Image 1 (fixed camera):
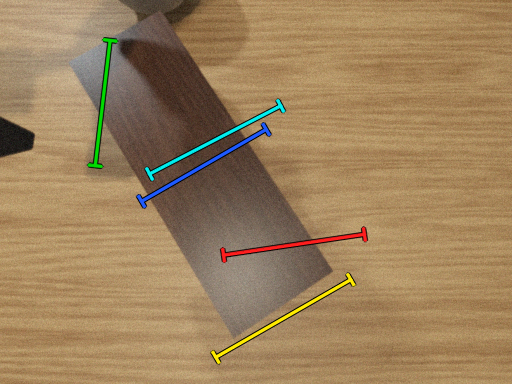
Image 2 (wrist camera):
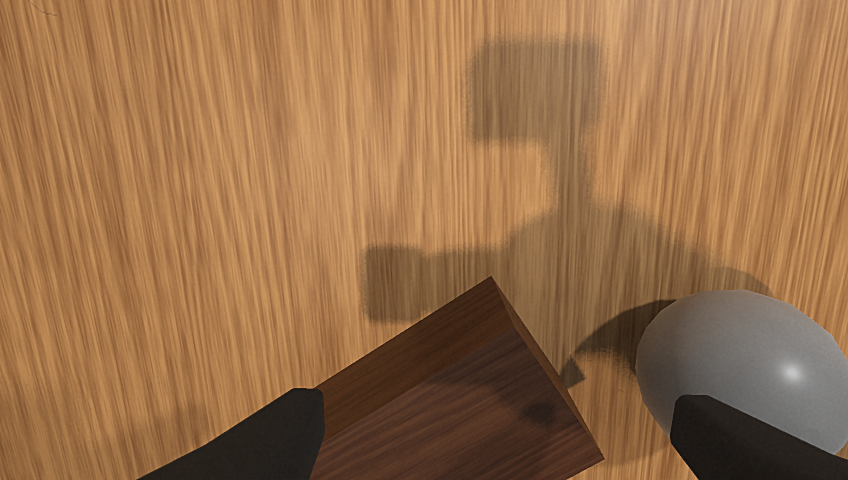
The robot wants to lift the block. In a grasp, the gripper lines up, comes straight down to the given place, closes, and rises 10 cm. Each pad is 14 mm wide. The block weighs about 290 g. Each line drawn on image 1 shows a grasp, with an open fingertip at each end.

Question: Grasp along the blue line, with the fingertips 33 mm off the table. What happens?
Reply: It's held firmly, and lifts cleanly.
